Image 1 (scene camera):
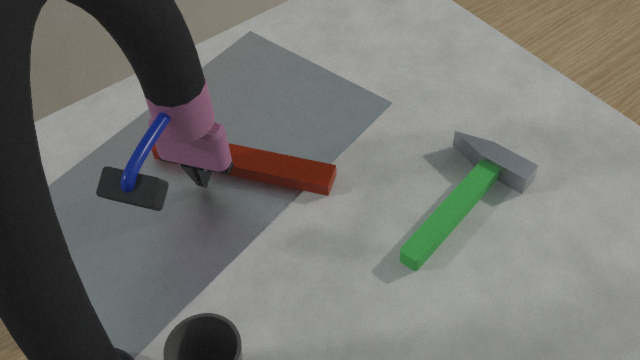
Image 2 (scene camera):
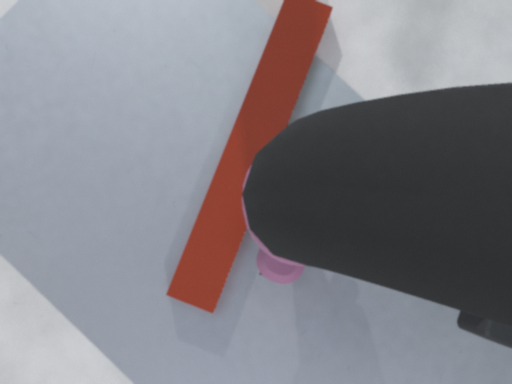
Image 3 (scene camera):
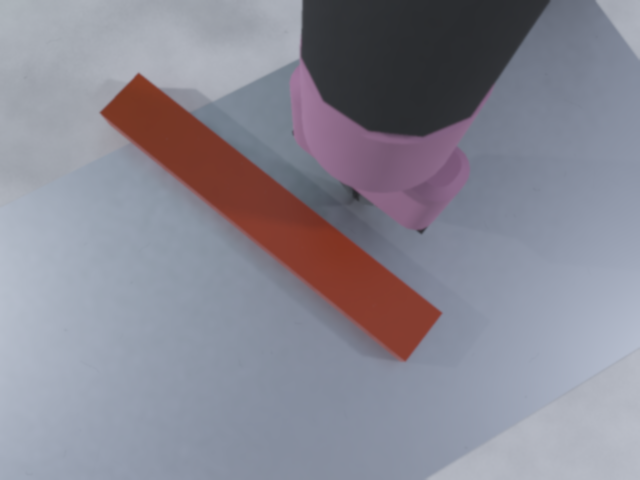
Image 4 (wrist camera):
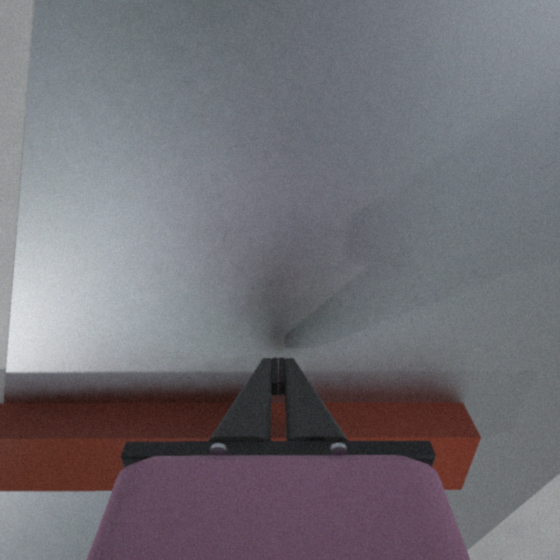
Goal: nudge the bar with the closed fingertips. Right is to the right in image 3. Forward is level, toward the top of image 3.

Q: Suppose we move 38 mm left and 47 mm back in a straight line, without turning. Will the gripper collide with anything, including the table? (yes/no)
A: yes
